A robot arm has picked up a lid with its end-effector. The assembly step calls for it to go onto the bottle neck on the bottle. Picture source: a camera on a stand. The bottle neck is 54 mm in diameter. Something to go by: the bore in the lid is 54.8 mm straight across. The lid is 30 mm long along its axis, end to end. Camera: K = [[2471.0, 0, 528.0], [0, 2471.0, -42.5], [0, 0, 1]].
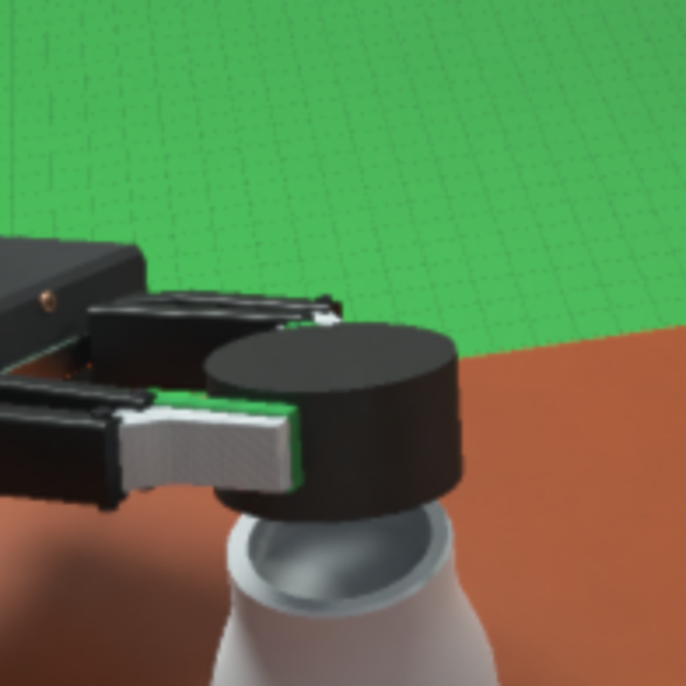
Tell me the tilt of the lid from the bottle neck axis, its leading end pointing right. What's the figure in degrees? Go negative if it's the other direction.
-2

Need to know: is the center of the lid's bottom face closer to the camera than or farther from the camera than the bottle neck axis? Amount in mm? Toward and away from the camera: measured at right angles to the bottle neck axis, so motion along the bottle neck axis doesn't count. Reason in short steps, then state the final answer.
Leading end at (338, 480), bottle neck at (339, 538)
Gap along the axis ≈ 17.2 mm
Pushed straight on, it lands at (344, 539)
Its miss has a component of 1.6 px closer to the camera
Scale that way ≈ 2.68 px/mm
Offset = 1.6 / 2.68 = 0.6 mm
=> 0.6 mm closer

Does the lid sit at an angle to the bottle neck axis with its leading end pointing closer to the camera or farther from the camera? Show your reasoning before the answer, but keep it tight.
If it were straight, the lid would be seen about 53° from end-on
It's seen about 72° from end-on
Its top leans 72 - 53 = 19° farther from the camera, so its leading end points closer to the camera
=> closer

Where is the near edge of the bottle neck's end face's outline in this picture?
(346, 609)

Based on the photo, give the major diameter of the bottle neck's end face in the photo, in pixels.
218

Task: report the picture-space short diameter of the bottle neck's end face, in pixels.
138

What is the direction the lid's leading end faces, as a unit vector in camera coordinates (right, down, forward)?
[0.05, 0.99, 0.11]

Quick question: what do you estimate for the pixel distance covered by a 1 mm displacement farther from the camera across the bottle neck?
2.7

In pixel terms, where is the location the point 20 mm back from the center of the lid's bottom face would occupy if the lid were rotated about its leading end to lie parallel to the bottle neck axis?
(332, 411)
